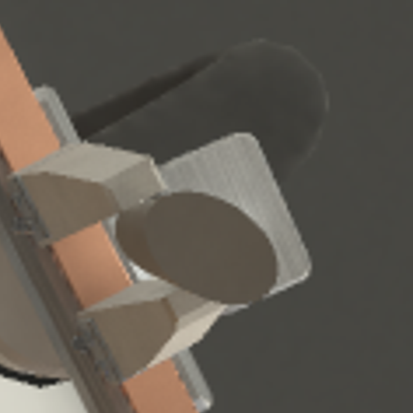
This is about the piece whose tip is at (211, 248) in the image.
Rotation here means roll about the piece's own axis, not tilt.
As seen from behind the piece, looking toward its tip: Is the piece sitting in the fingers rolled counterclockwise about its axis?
No
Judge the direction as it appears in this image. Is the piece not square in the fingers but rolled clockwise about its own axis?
No
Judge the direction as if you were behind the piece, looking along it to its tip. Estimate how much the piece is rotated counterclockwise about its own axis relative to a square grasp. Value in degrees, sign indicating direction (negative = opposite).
-30
